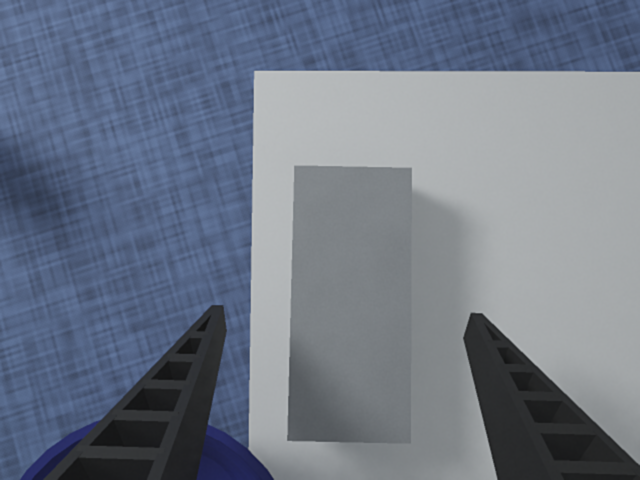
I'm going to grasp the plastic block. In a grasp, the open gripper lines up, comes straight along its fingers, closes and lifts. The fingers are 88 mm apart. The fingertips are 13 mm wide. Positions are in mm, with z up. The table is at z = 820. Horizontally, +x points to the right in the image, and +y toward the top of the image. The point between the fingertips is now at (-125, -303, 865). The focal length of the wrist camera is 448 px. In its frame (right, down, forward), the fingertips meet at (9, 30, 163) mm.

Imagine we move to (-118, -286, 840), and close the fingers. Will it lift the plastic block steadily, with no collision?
Yes

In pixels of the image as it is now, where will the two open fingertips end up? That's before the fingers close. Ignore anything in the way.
(255, 274) and (463, 280)

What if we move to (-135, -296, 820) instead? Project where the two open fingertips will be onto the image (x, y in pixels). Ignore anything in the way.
(223, 294) and (412, 299)

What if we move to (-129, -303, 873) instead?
(207, 320) and (462, 328)

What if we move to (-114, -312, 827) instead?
(268, 330) and (465, 336)

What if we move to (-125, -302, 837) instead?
(239, 311) and (444, 317)

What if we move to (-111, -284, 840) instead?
(271, 267) and (479, 273)

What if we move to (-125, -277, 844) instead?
(236, 250) and (448, 256)

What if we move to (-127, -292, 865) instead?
(219, 288) and (459, 295)
